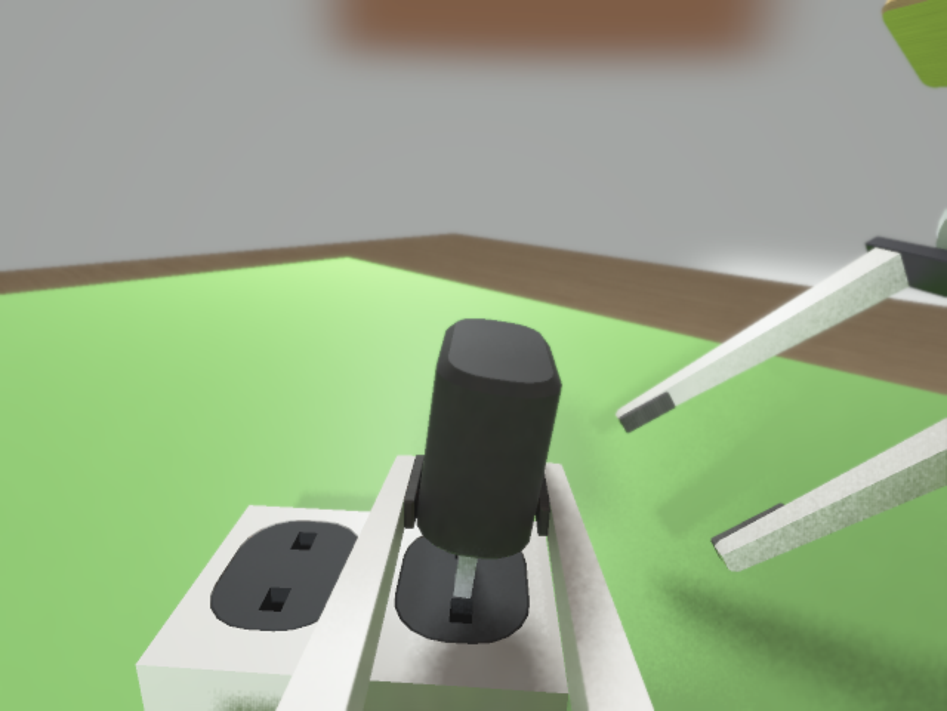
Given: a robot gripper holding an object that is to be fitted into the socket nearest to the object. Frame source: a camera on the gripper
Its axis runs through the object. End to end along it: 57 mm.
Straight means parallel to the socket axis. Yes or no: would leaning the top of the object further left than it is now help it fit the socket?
yes
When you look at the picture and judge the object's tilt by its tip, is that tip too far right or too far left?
The tip is too far left.
